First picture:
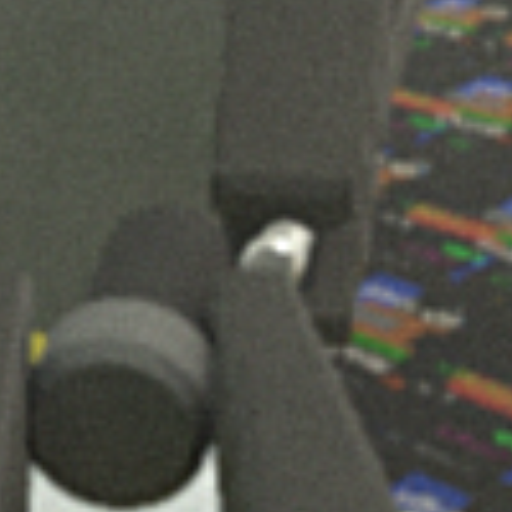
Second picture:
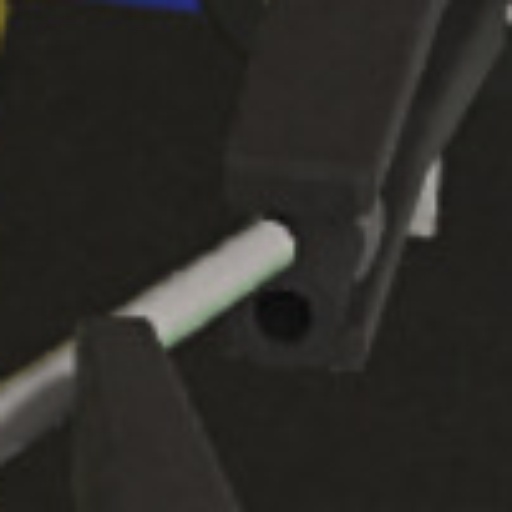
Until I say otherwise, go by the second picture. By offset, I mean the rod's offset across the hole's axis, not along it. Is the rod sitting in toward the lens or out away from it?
in
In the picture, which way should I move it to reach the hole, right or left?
right
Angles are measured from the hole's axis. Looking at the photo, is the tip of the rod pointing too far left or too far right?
It's pointing too far right.
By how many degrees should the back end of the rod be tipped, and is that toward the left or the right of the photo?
18°, toward the right.
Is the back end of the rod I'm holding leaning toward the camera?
No.
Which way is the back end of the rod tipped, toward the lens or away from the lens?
Away from the lens
